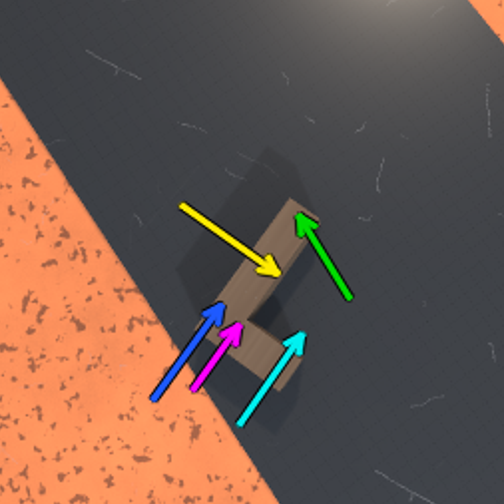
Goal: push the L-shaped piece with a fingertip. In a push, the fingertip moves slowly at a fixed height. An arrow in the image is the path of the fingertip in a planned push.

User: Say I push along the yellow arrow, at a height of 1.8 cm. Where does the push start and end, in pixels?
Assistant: From (182, 205) to (276, 272)

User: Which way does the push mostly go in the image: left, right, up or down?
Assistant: right

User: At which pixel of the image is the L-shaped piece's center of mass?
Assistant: (261, 297)

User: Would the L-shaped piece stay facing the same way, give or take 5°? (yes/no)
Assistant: no
